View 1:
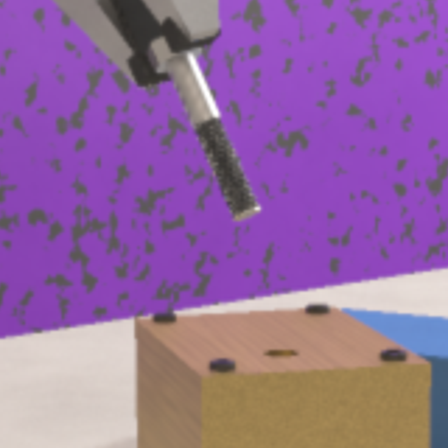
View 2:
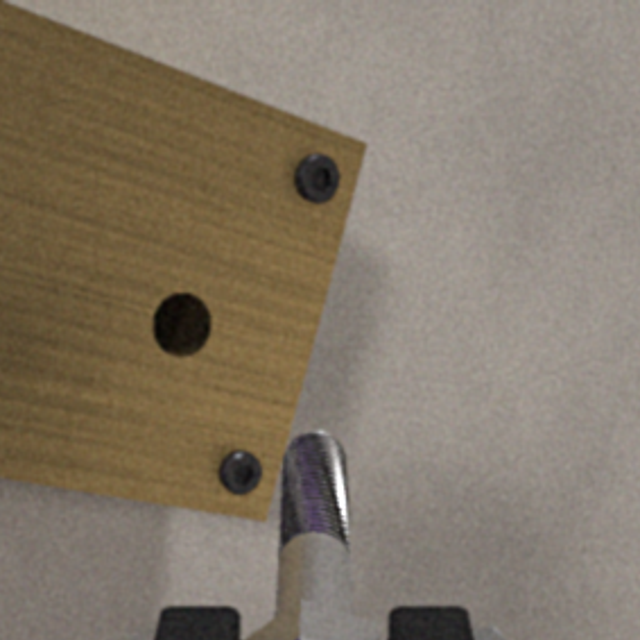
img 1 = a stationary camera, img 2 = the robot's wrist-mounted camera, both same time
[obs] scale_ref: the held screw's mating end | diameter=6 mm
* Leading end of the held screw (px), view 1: (247, 215)
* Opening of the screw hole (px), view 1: (281, 353)
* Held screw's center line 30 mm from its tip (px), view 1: (187, 80)
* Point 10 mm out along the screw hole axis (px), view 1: (280, 304)
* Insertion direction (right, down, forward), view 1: [0.05, 0.98, 0.20]
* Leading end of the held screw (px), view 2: (314, 458)
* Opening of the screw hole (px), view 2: (182, 325)
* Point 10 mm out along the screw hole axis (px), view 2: (220, 339)
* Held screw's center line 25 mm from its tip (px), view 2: (314, 595)
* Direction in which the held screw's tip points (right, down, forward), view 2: [0.00, -0.52, 0.85]
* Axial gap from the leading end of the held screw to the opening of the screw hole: 28.8 mm
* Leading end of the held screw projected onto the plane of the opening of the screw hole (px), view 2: (192, 398)
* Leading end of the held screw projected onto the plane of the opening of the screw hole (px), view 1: (248, 358)
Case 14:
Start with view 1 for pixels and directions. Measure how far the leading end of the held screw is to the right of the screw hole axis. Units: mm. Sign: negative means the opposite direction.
-6.4
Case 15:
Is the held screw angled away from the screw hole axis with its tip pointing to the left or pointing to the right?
Right
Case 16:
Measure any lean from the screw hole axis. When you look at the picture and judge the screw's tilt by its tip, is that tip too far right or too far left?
The tip is too far right.
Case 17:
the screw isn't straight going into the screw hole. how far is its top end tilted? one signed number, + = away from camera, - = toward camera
+20°
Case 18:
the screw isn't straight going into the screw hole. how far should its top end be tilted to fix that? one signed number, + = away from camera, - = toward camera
-20°
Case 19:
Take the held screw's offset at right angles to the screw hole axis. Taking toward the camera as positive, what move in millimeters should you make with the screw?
-5.1 mm
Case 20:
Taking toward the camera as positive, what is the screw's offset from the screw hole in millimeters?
5.1 mm
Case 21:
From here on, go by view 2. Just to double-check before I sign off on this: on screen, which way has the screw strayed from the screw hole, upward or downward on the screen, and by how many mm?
Downward, 6.9 mm
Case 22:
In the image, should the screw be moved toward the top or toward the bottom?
Top
